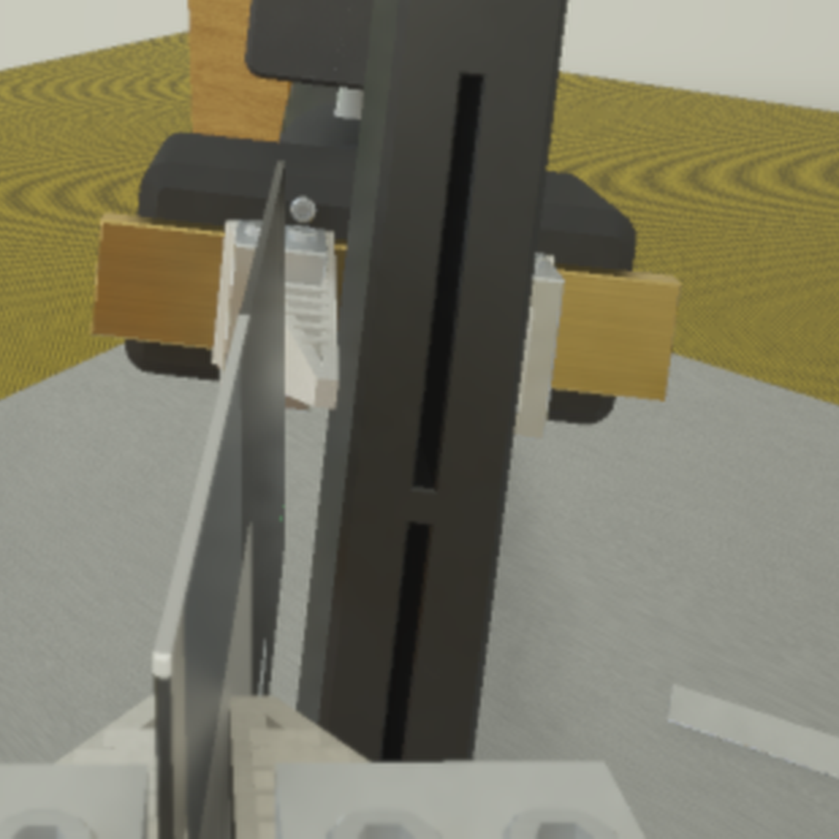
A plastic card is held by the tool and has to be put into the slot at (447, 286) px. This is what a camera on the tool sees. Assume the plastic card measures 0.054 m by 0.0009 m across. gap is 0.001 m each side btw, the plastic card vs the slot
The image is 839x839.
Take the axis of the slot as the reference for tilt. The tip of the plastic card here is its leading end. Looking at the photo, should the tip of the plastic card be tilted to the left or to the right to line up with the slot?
To the left.

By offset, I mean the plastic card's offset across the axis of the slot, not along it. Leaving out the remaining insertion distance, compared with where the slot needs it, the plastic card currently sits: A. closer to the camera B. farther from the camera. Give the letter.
B

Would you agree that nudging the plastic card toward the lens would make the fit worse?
No

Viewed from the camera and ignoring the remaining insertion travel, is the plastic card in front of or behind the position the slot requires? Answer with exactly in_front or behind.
behind

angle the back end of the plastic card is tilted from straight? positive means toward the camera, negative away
-4°

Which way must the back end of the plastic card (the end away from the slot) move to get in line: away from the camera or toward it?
Toward it

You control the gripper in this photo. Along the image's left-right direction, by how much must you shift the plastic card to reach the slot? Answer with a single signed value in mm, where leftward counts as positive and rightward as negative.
-23.3 mm

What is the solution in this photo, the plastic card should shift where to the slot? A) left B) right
B

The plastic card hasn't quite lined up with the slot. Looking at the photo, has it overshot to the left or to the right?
It has overshot to the left.

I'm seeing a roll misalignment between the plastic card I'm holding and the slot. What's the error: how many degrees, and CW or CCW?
6° CCW

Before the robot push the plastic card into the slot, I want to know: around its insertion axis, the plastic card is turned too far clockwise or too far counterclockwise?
Too far counterclockwise
